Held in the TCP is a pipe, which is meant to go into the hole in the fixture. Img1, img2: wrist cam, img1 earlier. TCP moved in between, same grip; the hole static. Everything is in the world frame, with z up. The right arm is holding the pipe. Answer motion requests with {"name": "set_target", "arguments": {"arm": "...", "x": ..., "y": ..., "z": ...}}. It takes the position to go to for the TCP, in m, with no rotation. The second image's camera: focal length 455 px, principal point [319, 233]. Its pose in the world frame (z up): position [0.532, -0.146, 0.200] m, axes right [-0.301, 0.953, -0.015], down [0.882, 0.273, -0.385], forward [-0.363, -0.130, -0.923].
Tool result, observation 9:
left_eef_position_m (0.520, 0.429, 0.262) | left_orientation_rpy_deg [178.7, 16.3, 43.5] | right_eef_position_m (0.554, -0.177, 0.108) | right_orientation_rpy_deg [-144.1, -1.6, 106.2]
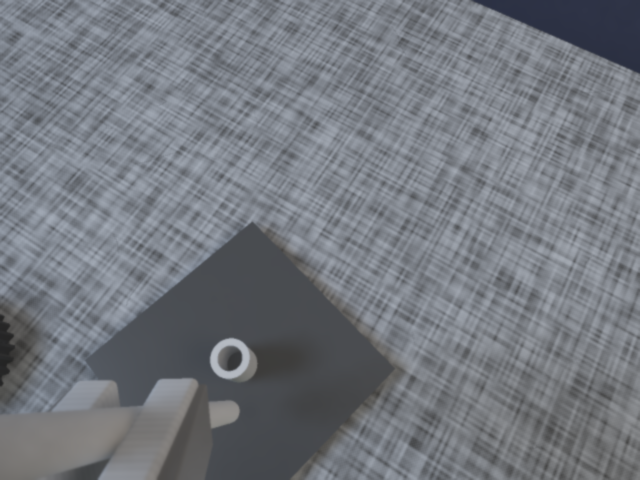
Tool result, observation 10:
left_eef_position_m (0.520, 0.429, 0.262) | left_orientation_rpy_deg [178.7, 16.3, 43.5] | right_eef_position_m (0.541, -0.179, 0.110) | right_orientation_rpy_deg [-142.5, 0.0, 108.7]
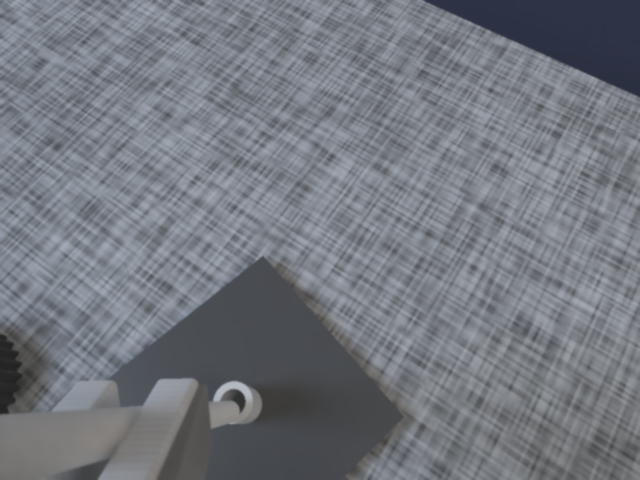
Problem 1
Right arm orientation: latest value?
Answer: [-142.5, 0.0, 108.7]
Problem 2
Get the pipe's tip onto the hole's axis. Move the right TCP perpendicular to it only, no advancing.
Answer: {"name": "set_target", "arguments": {"arm": "right", "x": 0.538, "y": -0.179, "z": 0.110}}
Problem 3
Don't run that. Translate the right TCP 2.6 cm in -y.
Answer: {"name": "set_target", "arguments": {"arm": "right", "x": 0.541, "y": -0.205, "z": 0.110}}
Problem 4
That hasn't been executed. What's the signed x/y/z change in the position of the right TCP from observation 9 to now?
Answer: (-0.013, -0.002, 0.002)
